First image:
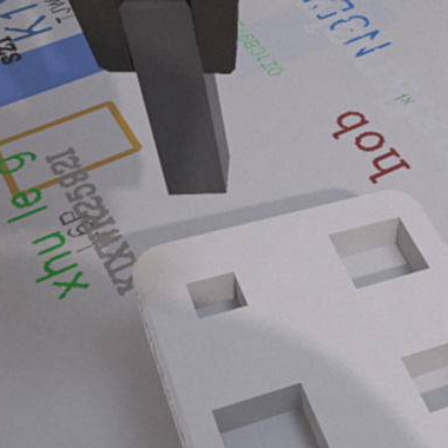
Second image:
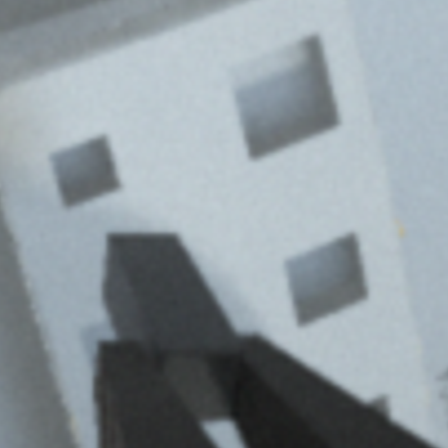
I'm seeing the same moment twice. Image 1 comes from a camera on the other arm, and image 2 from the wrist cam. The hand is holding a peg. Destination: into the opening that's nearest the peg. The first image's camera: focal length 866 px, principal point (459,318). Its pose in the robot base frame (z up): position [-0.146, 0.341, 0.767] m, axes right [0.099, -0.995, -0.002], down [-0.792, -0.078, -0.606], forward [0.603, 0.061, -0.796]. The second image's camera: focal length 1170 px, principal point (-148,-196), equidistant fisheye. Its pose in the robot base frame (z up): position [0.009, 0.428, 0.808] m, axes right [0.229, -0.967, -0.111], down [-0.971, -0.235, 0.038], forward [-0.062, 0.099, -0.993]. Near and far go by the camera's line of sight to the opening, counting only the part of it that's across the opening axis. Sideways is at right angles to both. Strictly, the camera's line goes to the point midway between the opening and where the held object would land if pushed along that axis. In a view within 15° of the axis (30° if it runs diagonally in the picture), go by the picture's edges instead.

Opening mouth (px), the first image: (216,294)
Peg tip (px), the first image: (200,177)
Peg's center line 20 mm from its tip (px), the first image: (177,73)
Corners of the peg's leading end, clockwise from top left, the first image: (177,162), (226,161), (223,193), (173,195)
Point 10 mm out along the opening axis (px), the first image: (210,258)
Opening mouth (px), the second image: (85,172)
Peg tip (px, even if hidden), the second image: (138,263)
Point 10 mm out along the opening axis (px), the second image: (98,193)
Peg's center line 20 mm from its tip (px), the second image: (171,332)
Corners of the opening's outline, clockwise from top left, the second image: (48,154), (106,134), (122,189), (64,209)
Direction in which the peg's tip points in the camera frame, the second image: [0.04, -0.02, 1.00]
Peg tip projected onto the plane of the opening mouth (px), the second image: (91,186)
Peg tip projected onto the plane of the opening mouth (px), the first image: (221,304)
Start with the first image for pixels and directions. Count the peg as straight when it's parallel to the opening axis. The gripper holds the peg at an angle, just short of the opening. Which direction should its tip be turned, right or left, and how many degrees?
Left, 2 degrees
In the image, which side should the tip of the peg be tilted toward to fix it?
Left
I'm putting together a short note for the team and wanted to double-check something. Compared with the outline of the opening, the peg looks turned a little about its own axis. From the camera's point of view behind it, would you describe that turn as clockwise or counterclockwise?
Clockwise
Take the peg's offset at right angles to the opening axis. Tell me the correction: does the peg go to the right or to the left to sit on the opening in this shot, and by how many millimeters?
To the left, 1 millimeter
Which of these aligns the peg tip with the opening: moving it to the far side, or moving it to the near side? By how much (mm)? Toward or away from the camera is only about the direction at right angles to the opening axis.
3 mm to the far side
